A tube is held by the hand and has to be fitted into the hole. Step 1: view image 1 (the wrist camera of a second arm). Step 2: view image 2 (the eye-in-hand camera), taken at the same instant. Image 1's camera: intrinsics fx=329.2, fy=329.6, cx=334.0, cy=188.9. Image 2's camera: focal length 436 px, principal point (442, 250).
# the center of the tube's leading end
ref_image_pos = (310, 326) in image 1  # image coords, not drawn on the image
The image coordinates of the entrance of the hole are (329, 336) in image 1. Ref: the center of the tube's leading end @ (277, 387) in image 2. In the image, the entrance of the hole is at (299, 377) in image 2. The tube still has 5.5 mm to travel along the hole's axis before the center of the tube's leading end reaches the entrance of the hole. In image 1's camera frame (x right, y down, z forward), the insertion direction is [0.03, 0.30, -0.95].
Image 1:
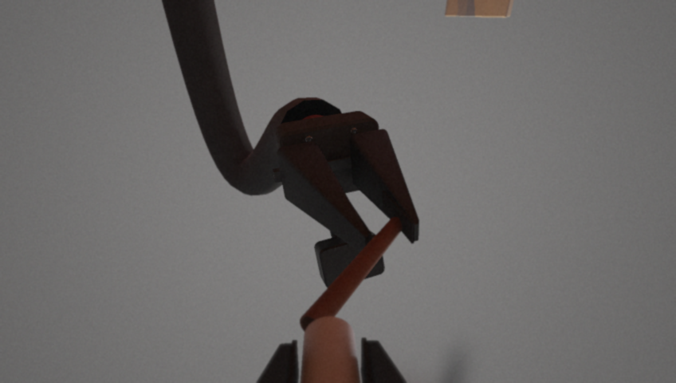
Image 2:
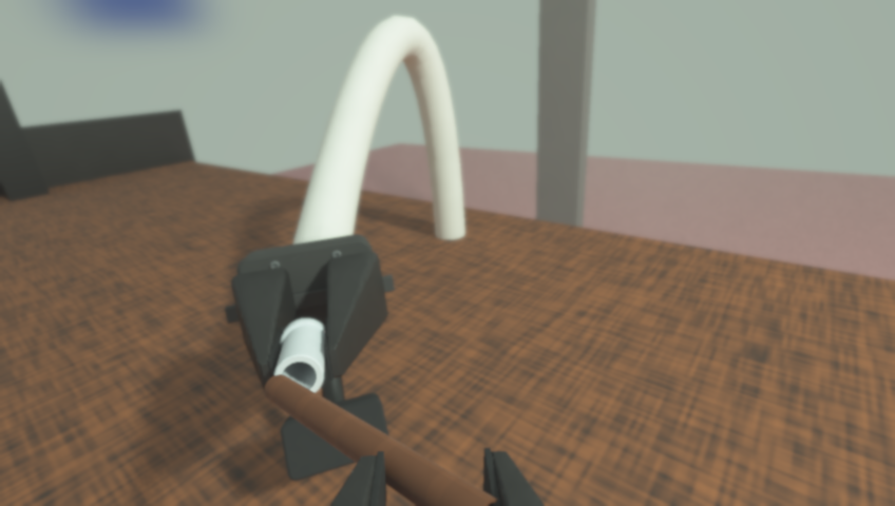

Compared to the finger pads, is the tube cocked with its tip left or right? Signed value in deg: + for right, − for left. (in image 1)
-43
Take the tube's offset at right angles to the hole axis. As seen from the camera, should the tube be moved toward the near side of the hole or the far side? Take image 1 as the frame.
near
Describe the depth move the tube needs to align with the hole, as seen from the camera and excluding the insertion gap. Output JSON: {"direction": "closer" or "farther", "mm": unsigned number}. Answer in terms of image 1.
{"direction": "closer", "mm": 0.9}
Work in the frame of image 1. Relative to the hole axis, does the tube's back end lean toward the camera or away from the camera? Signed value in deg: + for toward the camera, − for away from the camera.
3
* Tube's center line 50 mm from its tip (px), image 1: (371, 253)
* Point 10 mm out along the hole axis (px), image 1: (328, 314)
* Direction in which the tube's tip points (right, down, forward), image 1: [-0.48, 0.30, -0.82]
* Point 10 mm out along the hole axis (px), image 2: (296, 391)
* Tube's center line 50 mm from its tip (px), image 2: (373, 449)
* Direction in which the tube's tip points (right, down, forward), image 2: [-0.70, -0.06, 0.71]
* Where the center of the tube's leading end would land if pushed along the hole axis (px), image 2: (279, 380)
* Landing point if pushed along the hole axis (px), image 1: (309, 339)
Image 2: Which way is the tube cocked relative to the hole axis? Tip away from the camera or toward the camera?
Away
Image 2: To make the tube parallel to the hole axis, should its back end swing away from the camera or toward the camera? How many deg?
Away, 11 degrees
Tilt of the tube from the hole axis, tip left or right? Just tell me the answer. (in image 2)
Left
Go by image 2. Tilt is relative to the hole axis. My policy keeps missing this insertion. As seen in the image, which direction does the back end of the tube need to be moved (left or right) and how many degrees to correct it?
Left, 29 degrees
